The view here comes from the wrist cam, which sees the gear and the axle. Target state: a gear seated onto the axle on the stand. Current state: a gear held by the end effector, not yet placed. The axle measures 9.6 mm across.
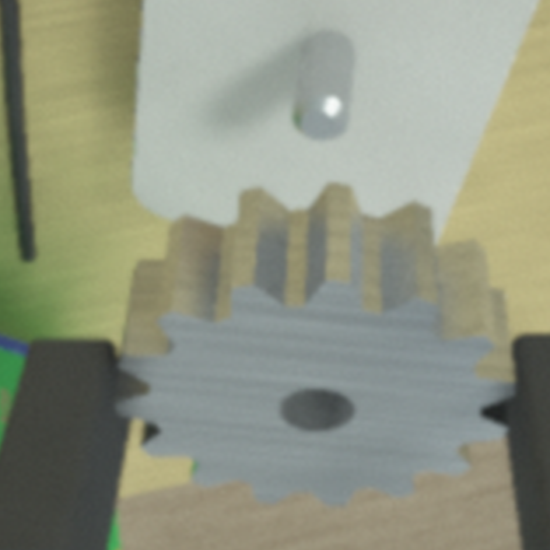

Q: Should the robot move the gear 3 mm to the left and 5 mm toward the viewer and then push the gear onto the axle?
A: No. That move goes the wrong way. Swing the gear's tail end 4 deg to the left, pivoting on its leading end. Shift the gear 3 mm to the left and 5 mm away from the viewer. Then guide it straight on.

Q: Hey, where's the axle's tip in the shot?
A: (319, 125)

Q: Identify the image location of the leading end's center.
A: (319, 318)

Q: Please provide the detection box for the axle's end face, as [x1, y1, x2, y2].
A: [300, 110, 338, 140]

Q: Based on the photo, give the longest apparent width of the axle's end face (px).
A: 39

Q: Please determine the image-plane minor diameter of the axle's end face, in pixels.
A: 29

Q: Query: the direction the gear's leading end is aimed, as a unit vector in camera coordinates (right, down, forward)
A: [-0.02, -0.80, 0.59]

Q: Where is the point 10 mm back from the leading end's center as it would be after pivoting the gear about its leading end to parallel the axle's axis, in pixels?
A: (312, 377)

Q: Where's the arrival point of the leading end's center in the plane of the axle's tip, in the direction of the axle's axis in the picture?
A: (343, 104)

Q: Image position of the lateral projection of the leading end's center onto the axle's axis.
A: (291, 337)
